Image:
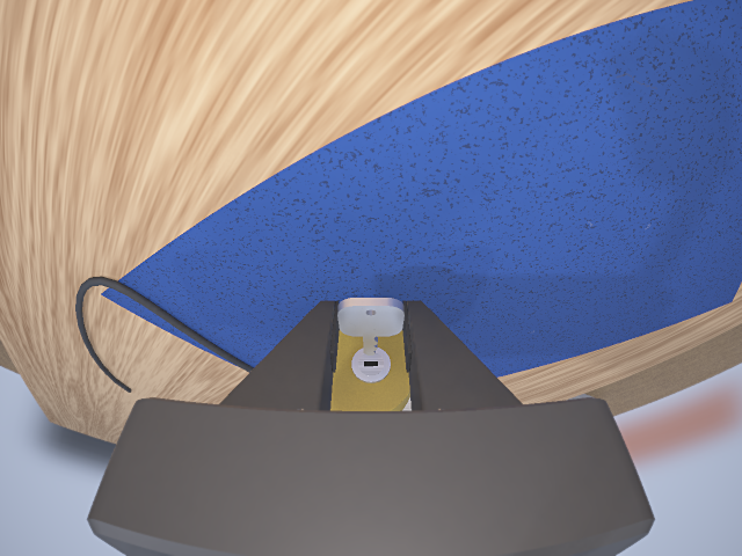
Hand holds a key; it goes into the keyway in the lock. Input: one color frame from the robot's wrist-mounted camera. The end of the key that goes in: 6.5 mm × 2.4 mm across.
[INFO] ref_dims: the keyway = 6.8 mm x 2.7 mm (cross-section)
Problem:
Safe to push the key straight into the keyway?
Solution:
Yes. It's lined up and straight, so slide it straight in.

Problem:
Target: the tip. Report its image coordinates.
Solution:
[370, 353]

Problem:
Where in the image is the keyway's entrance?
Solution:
[371, 363]

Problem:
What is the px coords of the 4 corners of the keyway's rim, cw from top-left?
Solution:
[364, 361], [378, 361], [378, 366], [364, 366]

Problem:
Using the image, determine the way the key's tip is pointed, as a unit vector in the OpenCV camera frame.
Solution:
[0.00, 0.57, 0.82]

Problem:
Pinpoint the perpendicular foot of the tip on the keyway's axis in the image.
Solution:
[370, 353]

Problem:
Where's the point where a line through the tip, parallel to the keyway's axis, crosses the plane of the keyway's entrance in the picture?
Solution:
[371, 363]
